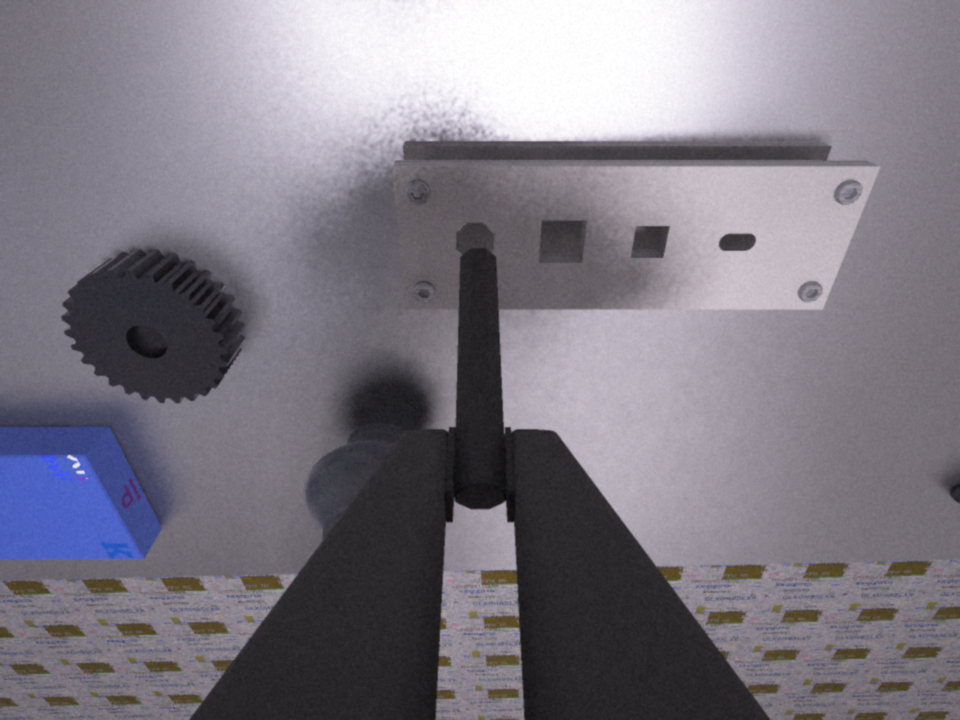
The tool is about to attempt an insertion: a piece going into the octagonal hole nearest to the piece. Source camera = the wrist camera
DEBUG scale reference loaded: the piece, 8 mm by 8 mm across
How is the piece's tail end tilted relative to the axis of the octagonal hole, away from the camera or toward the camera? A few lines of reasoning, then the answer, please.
If it were straight, the piece would be seen about 24° from end-on
It's seen about 38° from end-on
Its tail end leans 38 - 24 = 14° away from the camera, so its leading end points toward the camera
Final answer: away
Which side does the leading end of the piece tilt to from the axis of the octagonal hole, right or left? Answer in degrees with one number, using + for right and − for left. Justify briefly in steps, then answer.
Leading end at [478, 261]
50 mm back along its center line: [479, 455]
If it were straight, that would be at [477, 400]
The difference has a component of 3.8 px right
At about 6.49 px/mm, that's 3.8 / 6.49 = 0.6 mm
Its tail end leans asin(0.6 / 50) = 1° that way, so its leading end points left
Final answer: -1
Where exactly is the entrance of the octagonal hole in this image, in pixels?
[474, 242]
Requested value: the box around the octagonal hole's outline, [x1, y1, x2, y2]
[455, 223, 494, 260]
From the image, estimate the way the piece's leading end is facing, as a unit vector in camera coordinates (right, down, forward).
[-0.01, -0.75, 0.66]
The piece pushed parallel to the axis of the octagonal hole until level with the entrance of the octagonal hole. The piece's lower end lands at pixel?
[478, 242]
